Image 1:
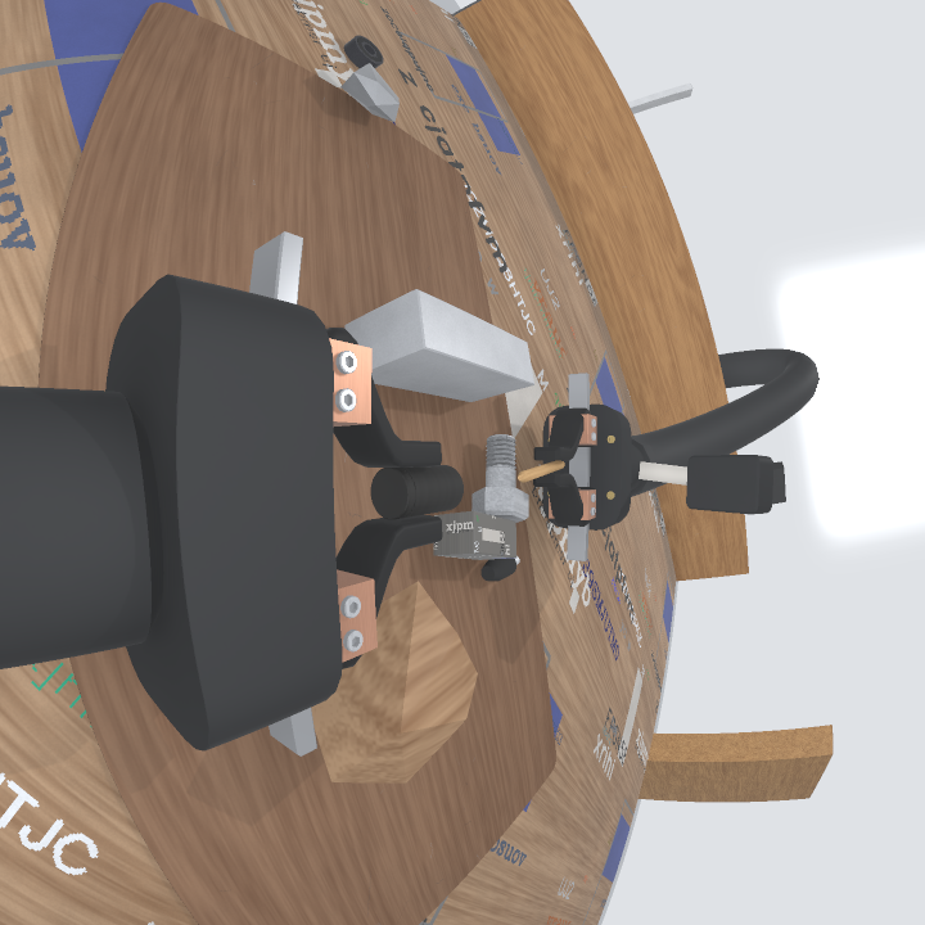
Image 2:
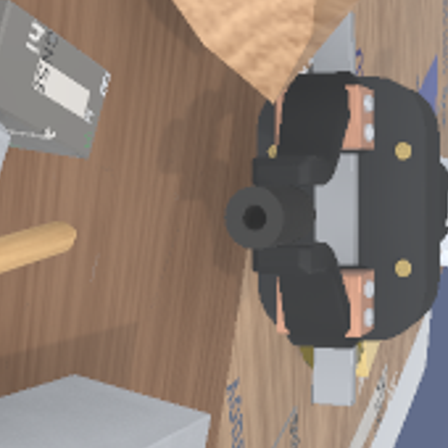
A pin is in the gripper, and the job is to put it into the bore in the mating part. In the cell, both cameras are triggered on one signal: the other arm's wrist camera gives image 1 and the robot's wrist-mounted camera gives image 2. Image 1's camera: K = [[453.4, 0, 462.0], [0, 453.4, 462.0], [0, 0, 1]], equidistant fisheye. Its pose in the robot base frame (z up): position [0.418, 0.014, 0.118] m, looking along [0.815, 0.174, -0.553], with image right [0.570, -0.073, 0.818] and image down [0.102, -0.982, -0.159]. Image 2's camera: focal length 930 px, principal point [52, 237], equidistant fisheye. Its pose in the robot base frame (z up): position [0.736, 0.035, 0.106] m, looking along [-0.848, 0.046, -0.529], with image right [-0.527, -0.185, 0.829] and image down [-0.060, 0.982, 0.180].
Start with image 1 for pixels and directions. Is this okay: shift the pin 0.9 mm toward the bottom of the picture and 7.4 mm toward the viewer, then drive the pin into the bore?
No. Tilt the pin's back end 6° toward the bottom of the picture, pivoting on its leading end. Then make that move, and push it straight in.
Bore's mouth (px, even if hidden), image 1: [444, 487]
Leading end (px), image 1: [520, 477]
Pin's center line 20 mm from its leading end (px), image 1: [538, 471]
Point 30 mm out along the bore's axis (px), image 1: [492, 482]
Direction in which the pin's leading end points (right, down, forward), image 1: [-0.55, 0.12, -0.82]
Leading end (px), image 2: [70, 233]
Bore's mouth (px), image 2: [253, 217]
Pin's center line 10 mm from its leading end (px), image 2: [37, 243]
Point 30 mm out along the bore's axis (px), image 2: [201, 223]
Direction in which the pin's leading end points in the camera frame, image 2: [0.54, -0.16, 0.82]
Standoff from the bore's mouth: 68.0 mm
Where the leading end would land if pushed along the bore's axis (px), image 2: [224, 217]
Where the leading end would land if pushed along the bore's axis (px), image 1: [426, 487]
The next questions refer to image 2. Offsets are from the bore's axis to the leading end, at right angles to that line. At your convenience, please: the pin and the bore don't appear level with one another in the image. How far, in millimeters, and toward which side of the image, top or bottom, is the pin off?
Toward the top, 0.8 mm
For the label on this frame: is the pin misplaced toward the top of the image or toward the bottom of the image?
Top
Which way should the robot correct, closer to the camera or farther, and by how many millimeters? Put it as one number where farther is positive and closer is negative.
-7.4 mm
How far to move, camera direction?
7.4 mm toward the camera.
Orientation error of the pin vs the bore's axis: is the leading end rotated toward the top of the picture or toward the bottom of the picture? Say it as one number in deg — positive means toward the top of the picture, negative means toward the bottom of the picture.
6
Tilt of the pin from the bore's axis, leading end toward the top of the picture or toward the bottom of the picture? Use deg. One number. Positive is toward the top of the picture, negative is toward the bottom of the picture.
6
